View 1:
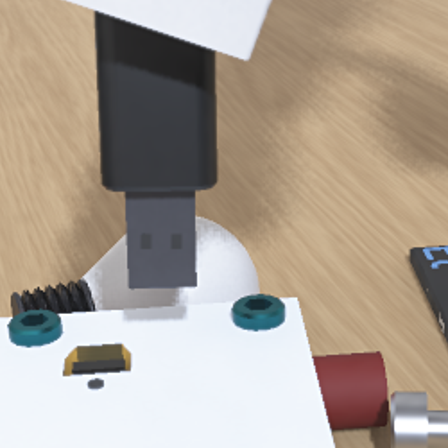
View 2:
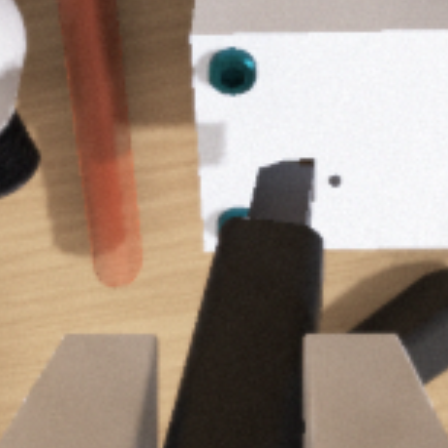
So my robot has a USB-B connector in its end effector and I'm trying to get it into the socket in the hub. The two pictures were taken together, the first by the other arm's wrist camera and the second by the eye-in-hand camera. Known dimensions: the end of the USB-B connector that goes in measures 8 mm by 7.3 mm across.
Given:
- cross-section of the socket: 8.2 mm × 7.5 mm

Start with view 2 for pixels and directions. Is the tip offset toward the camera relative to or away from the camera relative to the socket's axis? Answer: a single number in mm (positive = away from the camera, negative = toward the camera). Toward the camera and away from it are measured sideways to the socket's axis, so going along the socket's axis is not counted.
-8.7
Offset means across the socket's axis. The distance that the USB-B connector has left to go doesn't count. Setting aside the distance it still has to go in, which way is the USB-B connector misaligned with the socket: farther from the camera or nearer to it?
Nearer
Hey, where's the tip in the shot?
x=285, y=186
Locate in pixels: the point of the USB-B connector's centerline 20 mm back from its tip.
x=261, y=321
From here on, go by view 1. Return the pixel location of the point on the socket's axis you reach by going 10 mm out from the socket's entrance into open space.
x=89, y=284
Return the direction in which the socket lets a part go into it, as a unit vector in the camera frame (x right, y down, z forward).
[0.05, 0.90, 0.44]
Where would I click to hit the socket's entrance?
x=97, y=359
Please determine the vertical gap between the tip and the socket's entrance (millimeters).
9.5
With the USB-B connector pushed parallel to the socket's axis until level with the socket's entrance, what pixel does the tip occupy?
x=168, y=350
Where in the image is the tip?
x=163, y=280
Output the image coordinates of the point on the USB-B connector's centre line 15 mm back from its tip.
x=159, y=156
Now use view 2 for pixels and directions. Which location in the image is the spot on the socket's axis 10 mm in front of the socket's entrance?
x=293, y=238
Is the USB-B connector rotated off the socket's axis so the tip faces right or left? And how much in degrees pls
9 deg right
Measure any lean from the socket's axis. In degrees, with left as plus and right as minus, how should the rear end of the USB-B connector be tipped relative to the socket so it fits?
-9°
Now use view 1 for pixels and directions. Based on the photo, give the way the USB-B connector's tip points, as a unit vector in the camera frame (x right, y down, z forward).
[0.01, 0.96, 0.28]
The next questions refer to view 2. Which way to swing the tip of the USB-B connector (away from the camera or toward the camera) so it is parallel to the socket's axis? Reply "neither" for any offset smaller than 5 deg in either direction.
neither
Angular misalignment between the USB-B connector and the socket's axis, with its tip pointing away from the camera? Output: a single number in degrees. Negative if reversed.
+3
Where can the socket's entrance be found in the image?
x=290, y=180
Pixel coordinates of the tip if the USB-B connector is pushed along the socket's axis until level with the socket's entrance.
x=284, y=134
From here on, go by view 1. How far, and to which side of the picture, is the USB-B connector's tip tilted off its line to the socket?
3° to the left
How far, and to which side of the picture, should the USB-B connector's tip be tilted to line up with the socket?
3° to the right
